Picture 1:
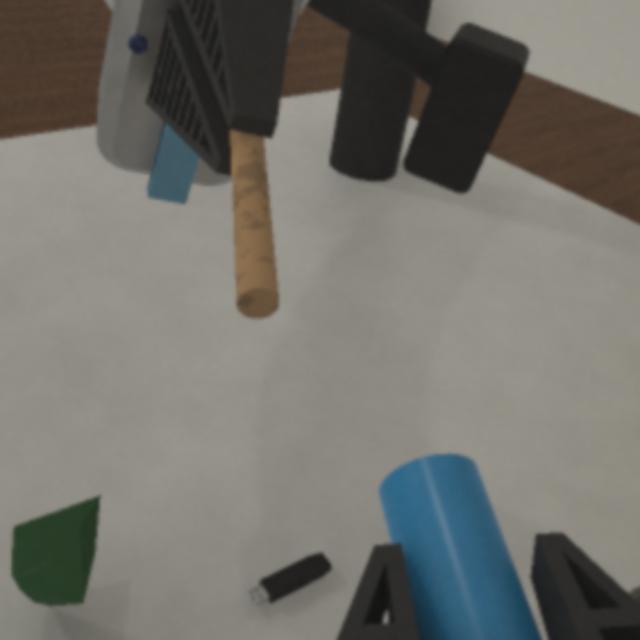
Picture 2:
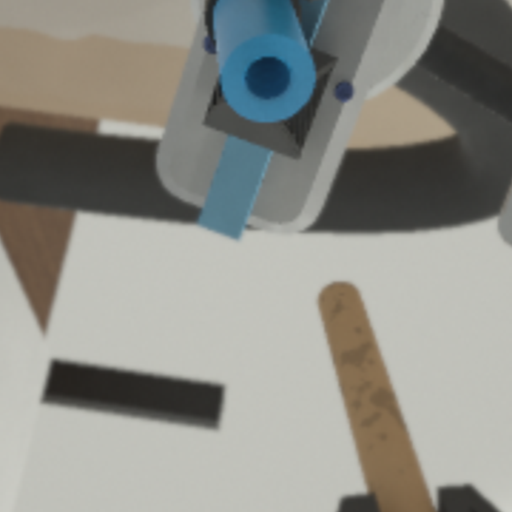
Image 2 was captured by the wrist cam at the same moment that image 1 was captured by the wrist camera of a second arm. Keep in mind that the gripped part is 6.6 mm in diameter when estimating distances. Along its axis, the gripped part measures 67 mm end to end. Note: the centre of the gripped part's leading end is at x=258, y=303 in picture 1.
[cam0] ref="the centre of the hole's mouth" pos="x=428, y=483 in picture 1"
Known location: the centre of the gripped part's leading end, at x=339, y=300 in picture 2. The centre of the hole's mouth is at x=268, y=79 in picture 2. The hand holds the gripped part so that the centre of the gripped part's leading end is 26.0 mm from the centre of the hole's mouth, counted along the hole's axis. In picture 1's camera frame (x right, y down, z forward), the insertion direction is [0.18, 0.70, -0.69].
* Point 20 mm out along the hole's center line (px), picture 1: x=395, y=378
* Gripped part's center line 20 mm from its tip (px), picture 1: x=252, y=223
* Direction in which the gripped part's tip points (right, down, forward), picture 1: [0.11, 0.69, -0.72]
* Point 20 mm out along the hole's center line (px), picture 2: x=281, y=134
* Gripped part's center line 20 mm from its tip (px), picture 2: x=364, y=382
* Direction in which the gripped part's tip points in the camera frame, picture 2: [-0.06, -0.43, 0.90]
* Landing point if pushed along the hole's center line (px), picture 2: x=315, y=210
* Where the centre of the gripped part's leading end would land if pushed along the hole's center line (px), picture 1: x=281, y=445

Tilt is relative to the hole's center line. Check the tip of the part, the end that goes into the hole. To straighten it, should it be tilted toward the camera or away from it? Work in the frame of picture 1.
Away from it

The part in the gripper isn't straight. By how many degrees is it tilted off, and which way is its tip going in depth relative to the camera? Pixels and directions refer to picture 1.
2°, tip toward the camera

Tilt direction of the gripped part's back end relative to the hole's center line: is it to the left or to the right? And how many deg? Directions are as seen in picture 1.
4 deg right

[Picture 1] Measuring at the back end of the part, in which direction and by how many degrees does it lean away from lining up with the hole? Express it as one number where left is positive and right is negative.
-4°

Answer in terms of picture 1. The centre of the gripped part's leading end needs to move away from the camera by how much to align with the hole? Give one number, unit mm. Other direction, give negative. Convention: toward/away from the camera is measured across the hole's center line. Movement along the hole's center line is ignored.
18.6

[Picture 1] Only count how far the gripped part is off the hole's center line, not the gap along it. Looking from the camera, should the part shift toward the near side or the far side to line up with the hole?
Far side
